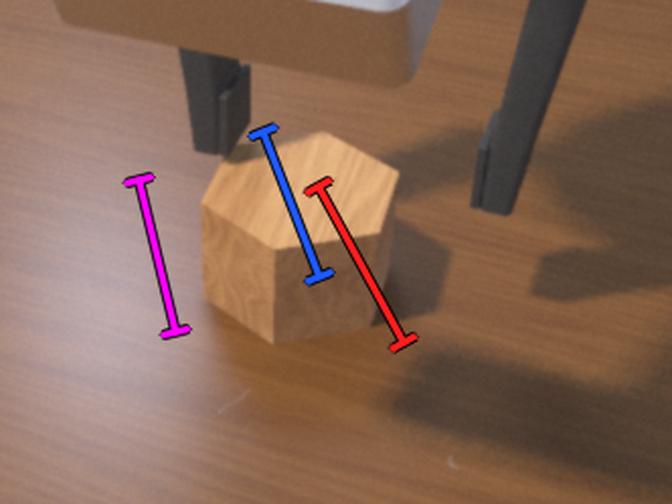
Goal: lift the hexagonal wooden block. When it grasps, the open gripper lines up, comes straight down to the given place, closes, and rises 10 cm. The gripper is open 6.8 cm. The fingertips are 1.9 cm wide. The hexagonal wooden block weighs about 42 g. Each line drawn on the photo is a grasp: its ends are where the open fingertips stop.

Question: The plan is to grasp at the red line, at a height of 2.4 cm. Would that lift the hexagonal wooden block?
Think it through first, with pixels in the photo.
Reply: Open fingertips: [318, 186] and [403, 342]
Way in: a finger hits the hexagonal wooden block at [349, 154].
Answer: No.
